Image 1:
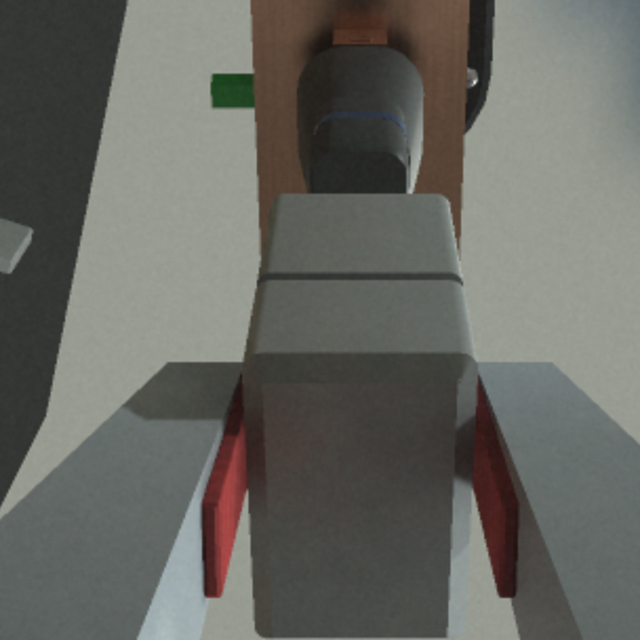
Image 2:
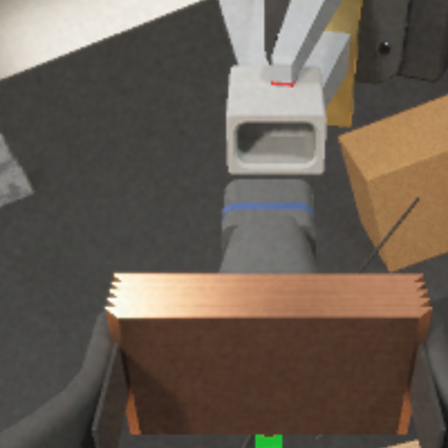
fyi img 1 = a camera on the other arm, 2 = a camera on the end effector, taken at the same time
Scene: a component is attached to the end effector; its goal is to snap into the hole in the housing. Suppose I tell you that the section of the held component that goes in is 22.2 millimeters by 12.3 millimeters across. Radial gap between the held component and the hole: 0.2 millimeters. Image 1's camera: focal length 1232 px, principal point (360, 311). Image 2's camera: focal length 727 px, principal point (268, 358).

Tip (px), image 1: (359, 230)
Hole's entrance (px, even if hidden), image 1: (360, 318)
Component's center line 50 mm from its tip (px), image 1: (360, 111)
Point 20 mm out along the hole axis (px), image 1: (360, 242)
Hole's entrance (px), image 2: (276, 145)
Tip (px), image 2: (268, 199)
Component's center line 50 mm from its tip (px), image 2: (268, 329)
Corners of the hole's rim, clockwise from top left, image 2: (235, 124), (316, 124), (314, 165), (236, 165)
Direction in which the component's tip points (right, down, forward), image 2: [0.00, -0.70, 0.72]
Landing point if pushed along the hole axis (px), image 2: (268, 145)
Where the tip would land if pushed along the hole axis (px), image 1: (359, 335)
